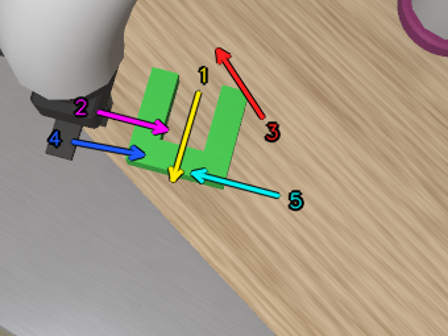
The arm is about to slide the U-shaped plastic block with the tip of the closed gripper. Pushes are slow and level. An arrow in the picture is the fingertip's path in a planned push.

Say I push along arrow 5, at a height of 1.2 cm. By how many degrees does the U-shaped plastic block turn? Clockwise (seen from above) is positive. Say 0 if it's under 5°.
17
